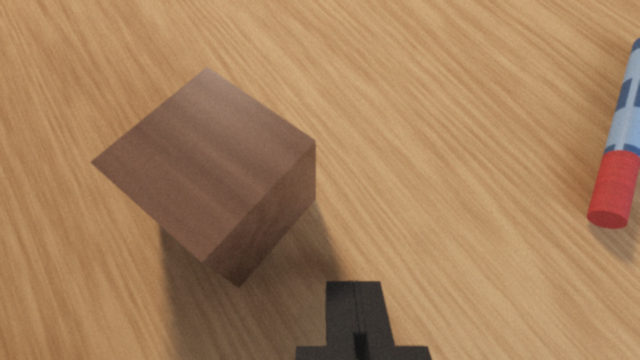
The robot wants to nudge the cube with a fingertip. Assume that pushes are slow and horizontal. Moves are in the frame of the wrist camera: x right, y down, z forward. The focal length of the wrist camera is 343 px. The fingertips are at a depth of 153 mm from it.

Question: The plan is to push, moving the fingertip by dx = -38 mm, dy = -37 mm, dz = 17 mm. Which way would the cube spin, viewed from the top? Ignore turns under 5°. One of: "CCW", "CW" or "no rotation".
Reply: CCW

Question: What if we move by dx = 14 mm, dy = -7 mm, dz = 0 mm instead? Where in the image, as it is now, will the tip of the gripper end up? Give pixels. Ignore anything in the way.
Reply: (384, 277)
